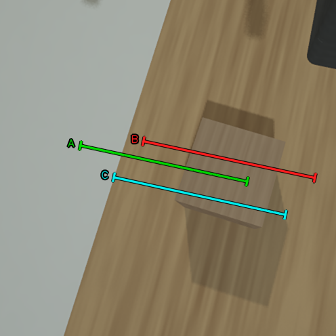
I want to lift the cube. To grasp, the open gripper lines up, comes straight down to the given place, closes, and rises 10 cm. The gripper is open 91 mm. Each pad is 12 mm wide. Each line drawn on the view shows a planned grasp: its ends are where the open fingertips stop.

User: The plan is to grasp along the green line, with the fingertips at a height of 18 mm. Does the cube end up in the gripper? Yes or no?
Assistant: No
